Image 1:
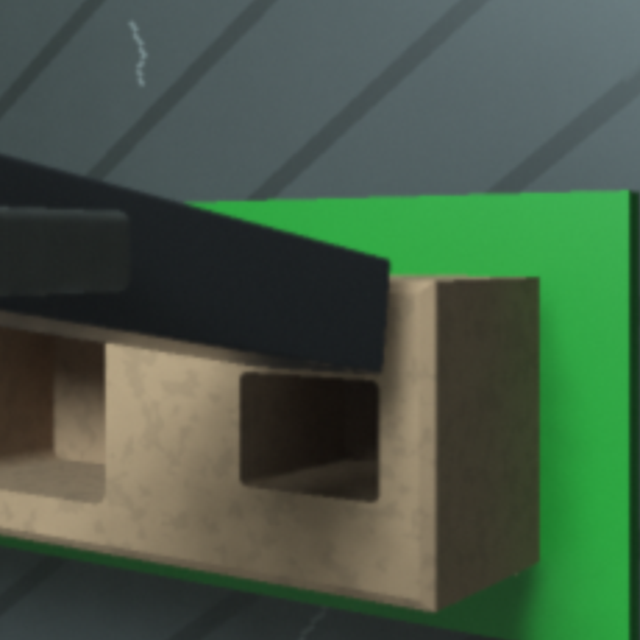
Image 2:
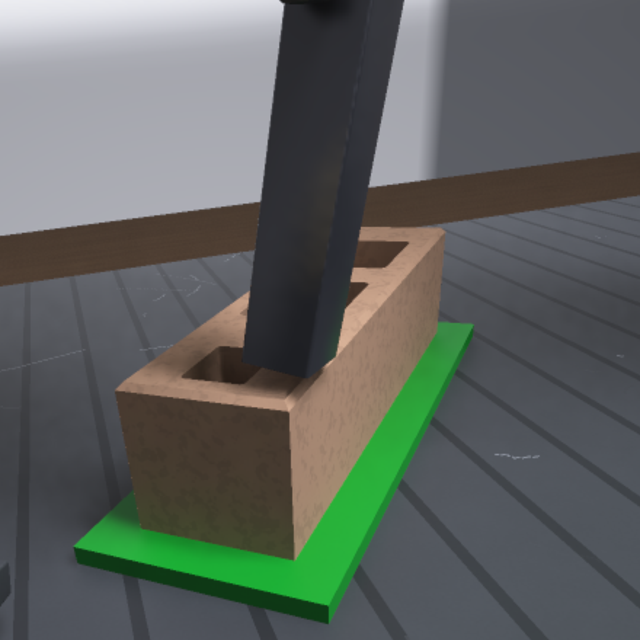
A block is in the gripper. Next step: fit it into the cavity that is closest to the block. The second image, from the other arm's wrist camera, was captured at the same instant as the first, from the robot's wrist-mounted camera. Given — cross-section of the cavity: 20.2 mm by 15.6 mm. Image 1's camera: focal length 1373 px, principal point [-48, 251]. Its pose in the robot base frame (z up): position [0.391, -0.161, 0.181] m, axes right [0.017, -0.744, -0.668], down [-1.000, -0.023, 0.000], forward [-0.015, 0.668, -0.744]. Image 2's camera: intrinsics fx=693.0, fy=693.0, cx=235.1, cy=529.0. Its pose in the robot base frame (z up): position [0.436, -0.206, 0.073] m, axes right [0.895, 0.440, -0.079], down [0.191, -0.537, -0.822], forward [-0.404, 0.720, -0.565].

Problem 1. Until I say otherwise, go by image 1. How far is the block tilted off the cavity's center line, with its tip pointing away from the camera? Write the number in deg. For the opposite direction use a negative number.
-6

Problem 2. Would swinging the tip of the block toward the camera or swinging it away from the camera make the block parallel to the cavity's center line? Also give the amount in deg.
Away, 6°

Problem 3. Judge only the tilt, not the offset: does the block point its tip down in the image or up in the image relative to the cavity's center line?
Down

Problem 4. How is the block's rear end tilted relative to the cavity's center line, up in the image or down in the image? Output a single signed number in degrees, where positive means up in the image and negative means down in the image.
10

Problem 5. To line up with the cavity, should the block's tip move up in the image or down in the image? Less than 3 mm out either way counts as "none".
Down

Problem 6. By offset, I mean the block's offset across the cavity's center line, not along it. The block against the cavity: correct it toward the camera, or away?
away

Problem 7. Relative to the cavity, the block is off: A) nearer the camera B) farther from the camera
A
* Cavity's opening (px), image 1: [306, 435]
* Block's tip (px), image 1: [320, 314]
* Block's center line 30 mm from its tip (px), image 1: [167, 282]
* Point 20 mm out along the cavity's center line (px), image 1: [227, 451]
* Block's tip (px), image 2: [290, 359]
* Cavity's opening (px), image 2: [230, 363]
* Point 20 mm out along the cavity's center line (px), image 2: [222, 271]
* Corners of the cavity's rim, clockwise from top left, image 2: [178, 377], [219, 345], [279, 350], [243, 384]
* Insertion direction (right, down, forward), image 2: [0.08, 0.82, 0.56]
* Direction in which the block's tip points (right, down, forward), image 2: [-0.11, 0.85, 0.52]
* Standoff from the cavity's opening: 4.0 mm
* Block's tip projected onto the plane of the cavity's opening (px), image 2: [291, 377]
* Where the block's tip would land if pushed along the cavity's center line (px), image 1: [335, 313]

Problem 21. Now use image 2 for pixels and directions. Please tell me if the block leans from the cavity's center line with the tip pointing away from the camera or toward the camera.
Toward

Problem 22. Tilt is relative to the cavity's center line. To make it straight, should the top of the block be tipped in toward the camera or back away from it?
It should be tipped 3 degrees in toward the camera.
